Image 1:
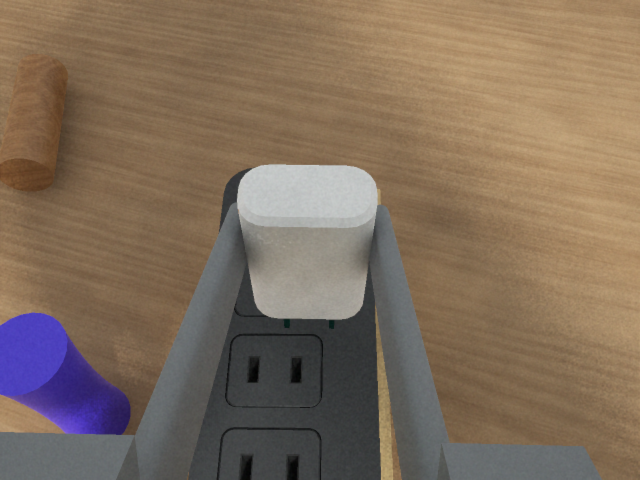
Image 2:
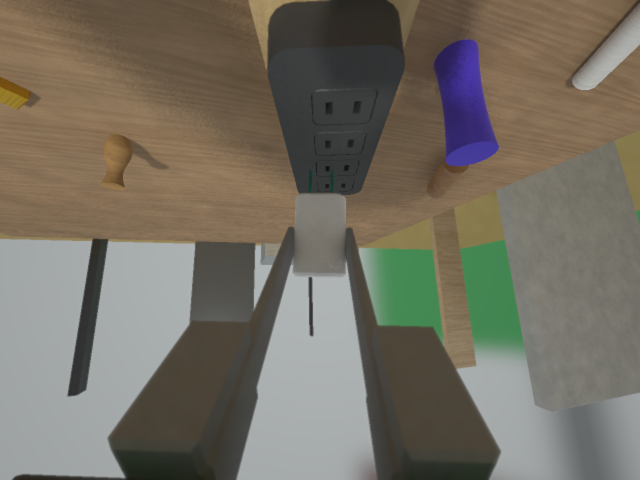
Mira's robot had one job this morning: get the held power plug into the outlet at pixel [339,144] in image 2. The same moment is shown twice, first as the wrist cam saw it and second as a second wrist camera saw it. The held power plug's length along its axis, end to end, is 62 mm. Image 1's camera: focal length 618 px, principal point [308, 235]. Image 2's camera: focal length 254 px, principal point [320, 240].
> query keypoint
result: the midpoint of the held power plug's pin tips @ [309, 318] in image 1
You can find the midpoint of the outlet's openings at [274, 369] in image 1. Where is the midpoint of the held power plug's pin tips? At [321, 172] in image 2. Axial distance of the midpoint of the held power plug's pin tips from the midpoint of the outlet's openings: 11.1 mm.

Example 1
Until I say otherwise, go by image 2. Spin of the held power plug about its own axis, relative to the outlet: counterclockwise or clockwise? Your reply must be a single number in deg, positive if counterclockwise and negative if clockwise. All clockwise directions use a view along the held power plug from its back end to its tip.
0
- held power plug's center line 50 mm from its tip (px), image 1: [307, 222]
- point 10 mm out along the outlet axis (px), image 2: [340, 160]
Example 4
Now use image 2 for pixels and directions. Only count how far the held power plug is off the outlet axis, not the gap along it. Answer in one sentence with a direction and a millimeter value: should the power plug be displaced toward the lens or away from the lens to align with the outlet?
It should be displaced 10.7 mm toward the lens.
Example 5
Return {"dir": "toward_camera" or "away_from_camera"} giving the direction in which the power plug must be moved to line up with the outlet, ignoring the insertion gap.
{"dir": "toward_camera"}
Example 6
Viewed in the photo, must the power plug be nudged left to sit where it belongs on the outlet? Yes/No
No
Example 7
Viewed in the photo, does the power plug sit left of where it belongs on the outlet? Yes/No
Yes
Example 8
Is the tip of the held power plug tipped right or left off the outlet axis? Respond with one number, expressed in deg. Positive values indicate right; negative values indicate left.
3
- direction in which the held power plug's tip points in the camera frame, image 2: [0.02, -0.98, 0.20]
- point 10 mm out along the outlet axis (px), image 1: [271, 356]
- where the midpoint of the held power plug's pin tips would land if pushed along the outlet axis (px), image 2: [320, 155]
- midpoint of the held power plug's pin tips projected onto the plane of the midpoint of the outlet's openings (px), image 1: [311, 334]
